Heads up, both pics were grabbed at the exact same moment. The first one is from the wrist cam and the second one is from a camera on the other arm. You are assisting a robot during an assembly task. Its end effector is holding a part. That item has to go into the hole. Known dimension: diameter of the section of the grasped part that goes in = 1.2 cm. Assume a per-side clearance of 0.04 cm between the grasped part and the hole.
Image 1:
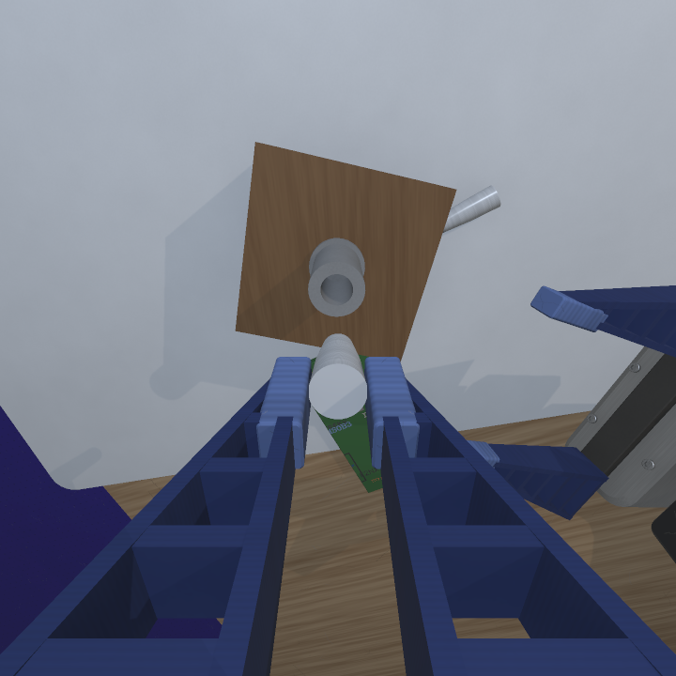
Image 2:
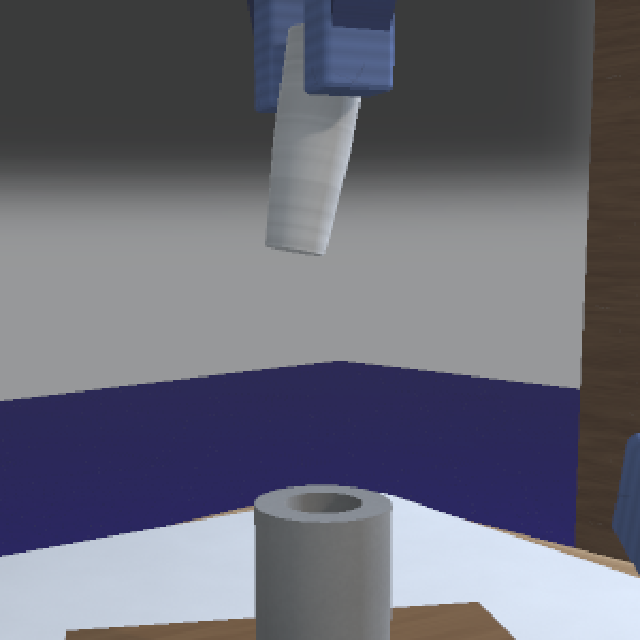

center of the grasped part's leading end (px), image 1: x=337, y=348
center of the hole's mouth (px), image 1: x=336, y=290
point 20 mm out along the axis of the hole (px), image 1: x=336, y=308
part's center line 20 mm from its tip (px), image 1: x=337, y=372
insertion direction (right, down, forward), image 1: [0.00, -0.43, 0.90]
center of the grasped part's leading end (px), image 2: x=294, y=250
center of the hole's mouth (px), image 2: x=322, y=502
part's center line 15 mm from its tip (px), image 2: x=310, y=153
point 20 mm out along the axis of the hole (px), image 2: x=322, y=380
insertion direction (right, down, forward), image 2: [0.01, 0.99, 0.15]
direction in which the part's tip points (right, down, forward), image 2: [-0.16, 0.98, 0.08]
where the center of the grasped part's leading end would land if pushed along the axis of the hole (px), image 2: x=295, y=506
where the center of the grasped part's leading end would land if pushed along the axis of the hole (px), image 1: x=337, y=302
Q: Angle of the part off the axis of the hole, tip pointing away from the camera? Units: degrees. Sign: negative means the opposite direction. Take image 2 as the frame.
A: -4.2
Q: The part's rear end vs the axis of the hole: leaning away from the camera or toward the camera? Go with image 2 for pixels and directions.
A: away
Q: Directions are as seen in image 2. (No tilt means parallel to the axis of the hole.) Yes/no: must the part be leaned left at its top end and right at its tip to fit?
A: yes
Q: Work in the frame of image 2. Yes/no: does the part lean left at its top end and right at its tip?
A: no
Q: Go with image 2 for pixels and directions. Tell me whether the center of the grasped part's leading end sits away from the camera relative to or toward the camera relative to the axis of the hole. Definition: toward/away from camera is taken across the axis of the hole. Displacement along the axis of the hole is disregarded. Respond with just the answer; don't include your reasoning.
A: toward
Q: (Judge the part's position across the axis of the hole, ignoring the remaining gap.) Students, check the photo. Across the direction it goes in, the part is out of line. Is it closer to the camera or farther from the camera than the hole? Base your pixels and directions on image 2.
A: Closer
